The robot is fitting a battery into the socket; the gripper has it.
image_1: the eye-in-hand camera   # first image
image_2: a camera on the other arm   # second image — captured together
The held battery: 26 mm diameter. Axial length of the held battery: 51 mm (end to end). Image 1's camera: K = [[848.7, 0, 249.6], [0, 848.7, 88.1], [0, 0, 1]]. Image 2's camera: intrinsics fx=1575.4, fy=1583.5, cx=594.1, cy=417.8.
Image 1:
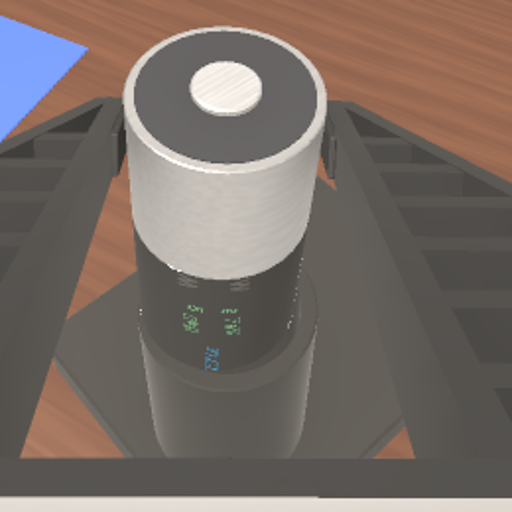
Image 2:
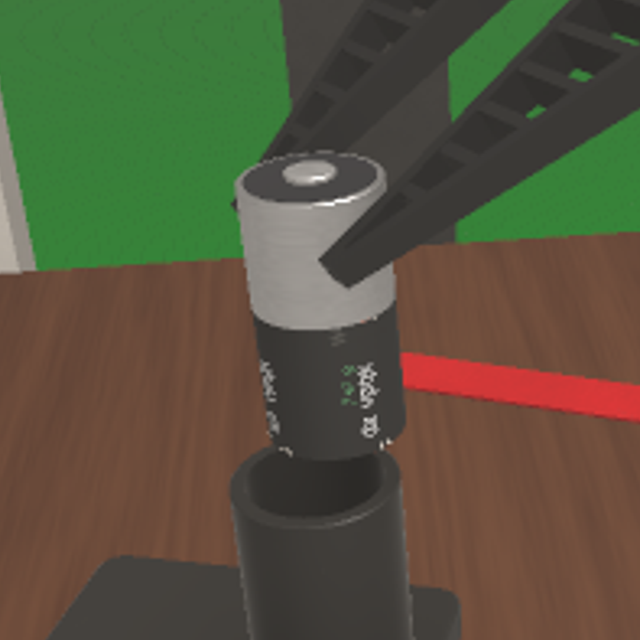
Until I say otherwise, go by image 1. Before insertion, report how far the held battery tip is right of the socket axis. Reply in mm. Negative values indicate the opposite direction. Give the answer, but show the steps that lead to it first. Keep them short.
Tip at x=216, y=298, socket at x=228, y=304
Gap along the axis ≈ 10.5 mm
Pushed straight in, it lands at x=217, y=330
Its miss has a component of 10.8 px left
Scale that way ≈ 5.56 px/mm
Offset = 10.8 / 5.56 = 1.9 mm
Answer: -1.9

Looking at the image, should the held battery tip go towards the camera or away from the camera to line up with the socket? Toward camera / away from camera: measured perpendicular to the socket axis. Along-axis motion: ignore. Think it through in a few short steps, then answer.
Image 1: tip at x=216, y=298, socket at x=228, y=304
Image 2: tip at x=338, y=426, socket at x=315, y=478
Let g be the gap along the axis, d the offset away from image 1's camera, and s the offset to the right in image 1
s ≈ -1.9 mm
In image 1 it looks 1.0 mm out along the axis: 0.51 g + 0.86 d + 0.01 s = 1.0
In image 2 it looks 9.2 mm out along the axis: 0.84 g - 0.26 d + 0.48 s = 9.2
Solving: g = 10.5 mm, d = -5.0 mm
Answer: Away

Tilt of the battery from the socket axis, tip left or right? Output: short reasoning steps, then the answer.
Tip at x=216, y=298
50 mm back along its center line: x=226, y=91
If it were straight, that would be at x=211, y=89
The difference has a component of 14.3 px right
At about 7.86 px/mm, that's 14.3 / 7.86 = 1.8 mm
Its top leans asin(1.8 / 50) = 2° that way, so its tip points left
Answer: Left
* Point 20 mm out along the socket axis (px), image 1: x=227, y=241
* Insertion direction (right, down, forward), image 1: [-0.01, 0.71, 0.71]
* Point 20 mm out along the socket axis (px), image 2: x=305, y=388
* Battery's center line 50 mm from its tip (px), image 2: x=310, y=176
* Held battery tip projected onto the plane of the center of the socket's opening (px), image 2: x=342, y=473

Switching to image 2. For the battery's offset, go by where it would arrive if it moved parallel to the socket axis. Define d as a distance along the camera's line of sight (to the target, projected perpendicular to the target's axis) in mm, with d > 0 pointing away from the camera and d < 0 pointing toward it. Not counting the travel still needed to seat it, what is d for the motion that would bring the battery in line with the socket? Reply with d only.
-0.8

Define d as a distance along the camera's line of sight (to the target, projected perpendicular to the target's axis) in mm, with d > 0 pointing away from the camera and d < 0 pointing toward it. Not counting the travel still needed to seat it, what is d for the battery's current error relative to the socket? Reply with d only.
0.8
